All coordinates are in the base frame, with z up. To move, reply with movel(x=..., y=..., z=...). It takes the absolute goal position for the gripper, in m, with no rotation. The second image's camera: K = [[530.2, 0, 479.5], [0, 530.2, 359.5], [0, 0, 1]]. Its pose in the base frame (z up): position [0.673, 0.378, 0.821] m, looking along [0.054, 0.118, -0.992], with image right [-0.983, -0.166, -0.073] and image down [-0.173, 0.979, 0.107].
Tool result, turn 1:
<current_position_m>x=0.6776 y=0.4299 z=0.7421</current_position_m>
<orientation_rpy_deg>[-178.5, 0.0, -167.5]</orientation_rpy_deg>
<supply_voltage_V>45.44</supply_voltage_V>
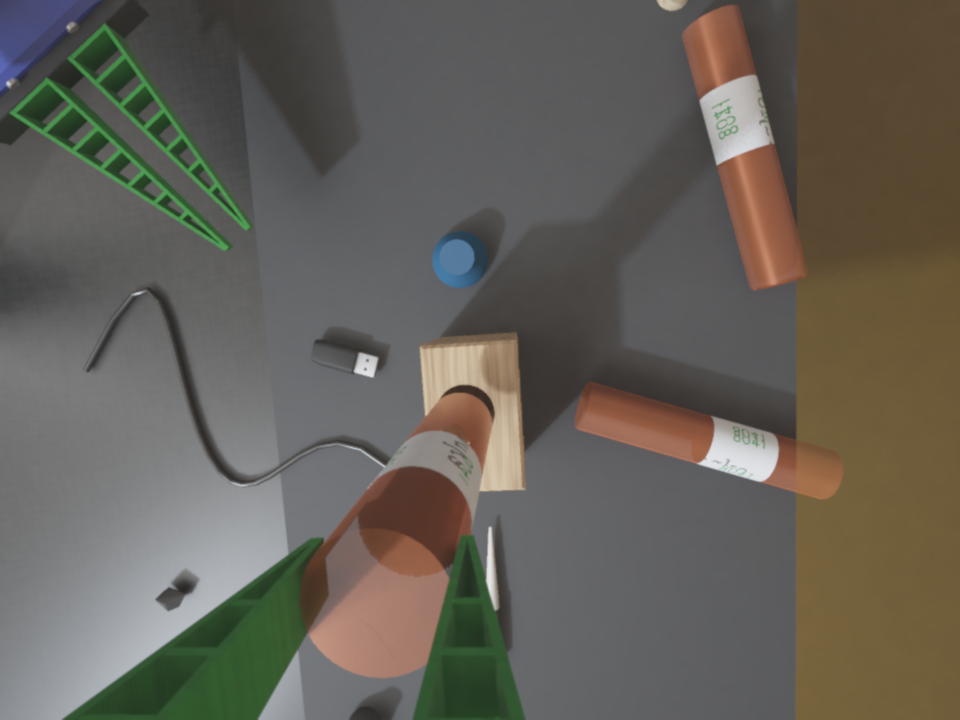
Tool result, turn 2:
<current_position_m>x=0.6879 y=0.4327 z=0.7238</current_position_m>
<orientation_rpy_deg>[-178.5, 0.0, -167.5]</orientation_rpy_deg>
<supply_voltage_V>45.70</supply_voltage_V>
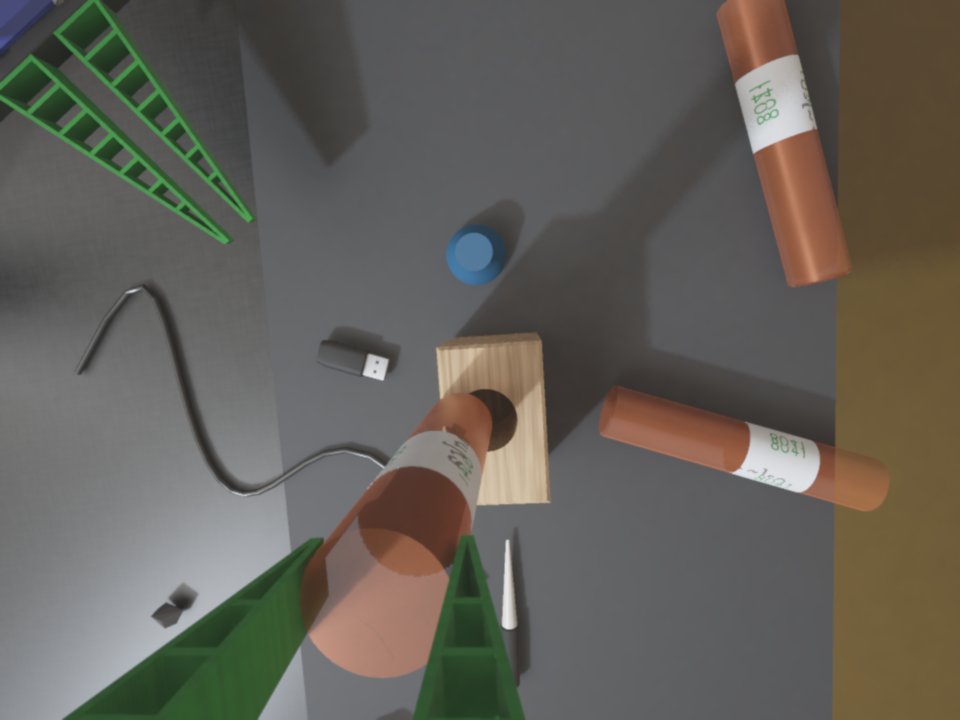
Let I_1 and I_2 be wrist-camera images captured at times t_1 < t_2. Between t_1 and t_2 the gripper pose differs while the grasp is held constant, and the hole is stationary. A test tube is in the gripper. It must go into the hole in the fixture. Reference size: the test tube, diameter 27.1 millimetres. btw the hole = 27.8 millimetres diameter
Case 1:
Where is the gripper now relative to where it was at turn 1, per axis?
x=0.0103 y=0.0028 z=-0.0183
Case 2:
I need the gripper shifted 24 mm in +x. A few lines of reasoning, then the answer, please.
Now at x=0.6879 y=0.4327 z=0.7238
Move by x=0.0240 y=0.0000 z=0.0000
x: 0.6879 + 0.0240 = 0.7119
y: 0.4327 + 0.0000 = 0.4327
z: 0.7238 + 0.0000 = 0.7238
So: movel(x=0.7119, y=0.4327, z=0.7238)
